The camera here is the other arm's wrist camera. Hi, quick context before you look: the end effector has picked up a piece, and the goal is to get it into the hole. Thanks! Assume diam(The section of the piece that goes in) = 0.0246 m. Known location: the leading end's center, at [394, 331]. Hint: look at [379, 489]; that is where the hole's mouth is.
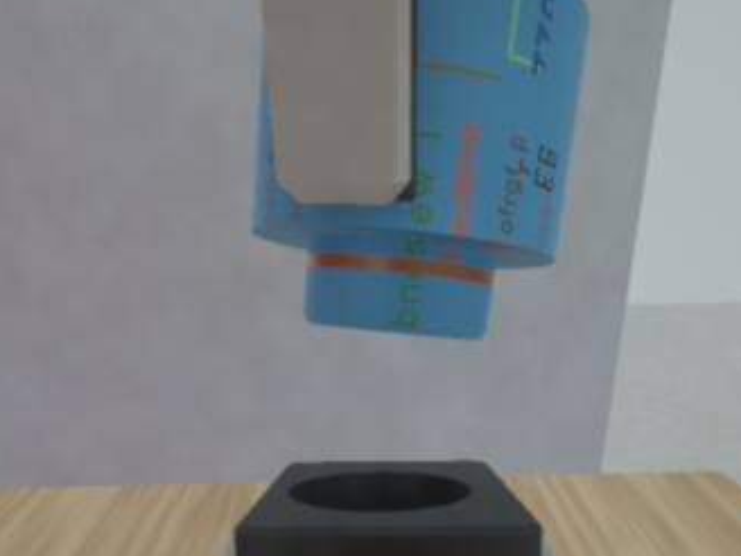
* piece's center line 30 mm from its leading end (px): [418, 88]
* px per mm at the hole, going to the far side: 1.5
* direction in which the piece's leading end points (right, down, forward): [-0.10, 0.98, 0.20]
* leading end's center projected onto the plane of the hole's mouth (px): [395, 492]
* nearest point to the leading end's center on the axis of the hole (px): [378, 332]
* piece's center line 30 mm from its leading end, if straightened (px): [392, 92]
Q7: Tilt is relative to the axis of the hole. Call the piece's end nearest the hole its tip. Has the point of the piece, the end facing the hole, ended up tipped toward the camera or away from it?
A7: Away from it
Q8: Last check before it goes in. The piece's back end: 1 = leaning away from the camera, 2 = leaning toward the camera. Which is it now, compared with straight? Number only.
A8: 2
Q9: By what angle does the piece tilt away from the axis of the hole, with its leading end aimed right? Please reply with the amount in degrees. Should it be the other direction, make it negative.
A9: -6
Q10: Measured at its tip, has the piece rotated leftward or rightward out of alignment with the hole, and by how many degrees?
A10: Leftward, 6°
